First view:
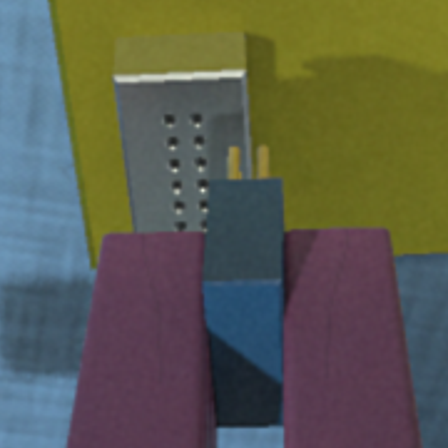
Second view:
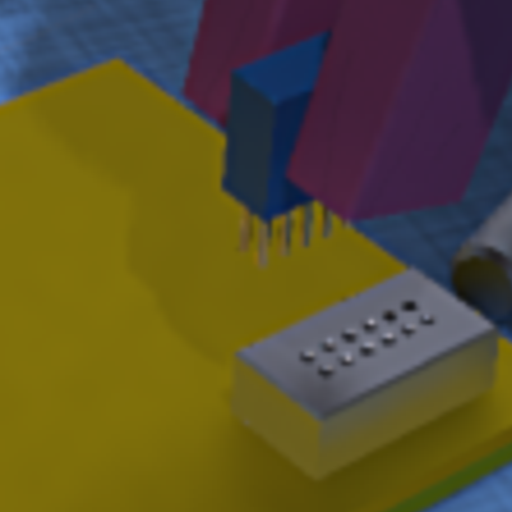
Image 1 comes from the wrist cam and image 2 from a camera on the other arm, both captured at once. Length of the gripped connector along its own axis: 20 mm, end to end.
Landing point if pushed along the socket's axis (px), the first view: [250, 144]
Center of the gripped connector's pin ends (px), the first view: [252, 208]

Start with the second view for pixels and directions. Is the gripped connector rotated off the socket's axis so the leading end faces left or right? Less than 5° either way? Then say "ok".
ok
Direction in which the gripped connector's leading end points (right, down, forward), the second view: [-0.09, 0.86, 0.50]
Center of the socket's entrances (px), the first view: [188, 174]
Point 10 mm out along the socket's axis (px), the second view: [375, 252]
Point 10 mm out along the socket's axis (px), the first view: [187, 239]
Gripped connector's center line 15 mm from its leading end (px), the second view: [319, 100]

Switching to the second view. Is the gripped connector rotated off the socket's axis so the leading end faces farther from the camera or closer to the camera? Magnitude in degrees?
2° farther

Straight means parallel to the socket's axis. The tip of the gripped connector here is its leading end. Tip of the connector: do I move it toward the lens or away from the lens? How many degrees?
Toward the lens, 2°
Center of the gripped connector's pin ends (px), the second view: [305, 231]
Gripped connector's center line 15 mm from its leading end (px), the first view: [248, 318]
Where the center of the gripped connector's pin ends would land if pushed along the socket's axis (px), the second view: [299, 318]
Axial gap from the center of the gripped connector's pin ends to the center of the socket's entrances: 1.01 cm

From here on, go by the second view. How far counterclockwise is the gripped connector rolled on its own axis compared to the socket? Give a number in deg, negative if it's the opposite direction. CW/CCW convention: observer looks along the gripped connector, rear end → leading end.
0
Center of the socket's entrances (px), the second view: [368, 338]

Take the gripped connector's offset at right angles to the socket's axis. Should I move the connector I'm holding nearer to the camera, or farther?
I should move it nearer.

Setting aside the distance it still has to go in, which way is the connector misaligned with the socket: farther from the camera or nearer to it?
Farther
